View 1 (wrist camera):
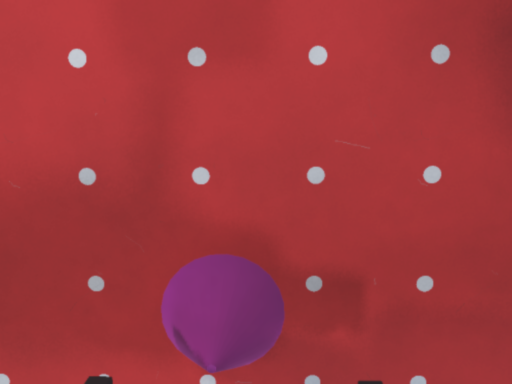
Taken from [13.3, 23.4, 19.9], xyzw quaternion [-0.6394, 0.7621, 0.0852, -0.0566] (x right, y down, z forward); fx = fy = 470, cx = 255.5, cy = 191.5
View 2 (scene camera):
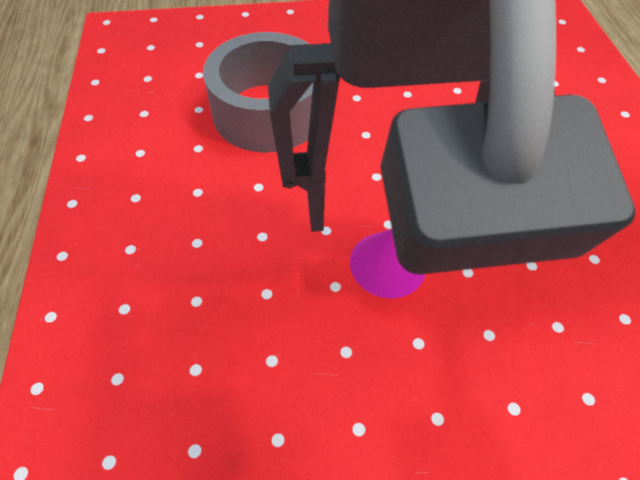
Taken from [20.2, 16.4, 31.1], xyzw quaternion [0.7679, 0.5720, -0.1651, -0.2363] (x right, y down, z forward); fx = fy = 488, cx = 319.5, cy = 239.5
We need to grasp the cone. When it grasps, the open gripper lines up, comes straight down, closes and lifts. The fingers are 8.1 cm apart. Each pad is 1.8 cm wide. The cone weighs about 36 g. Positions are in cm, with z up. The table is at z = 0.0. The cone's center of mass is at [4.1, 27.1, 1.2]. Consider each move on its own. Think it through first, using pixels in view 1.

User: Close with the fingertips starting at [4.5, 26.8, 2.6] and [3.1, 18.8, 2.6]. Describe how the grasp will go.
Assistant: Open fingertips: [222, 331] and [425, 334]
Their height above the table: 2.6 cm
Way in: a finger hits the cone at [212, 372].
Answer: A finger hits the cone on the way in.

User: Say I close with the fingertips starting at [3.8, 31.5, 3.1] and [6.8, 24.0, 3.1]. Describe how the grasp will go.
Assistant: Open fingertips: [108, 371] and [282, 271]
Their height above the table: 3.1 cm
Way in: clear.
The fingers overlap it by 0.7 cm from their tips.
They meet a corner or a slope.
That's too steep for friction to hold.
Answer: It slips out as the fingers close.
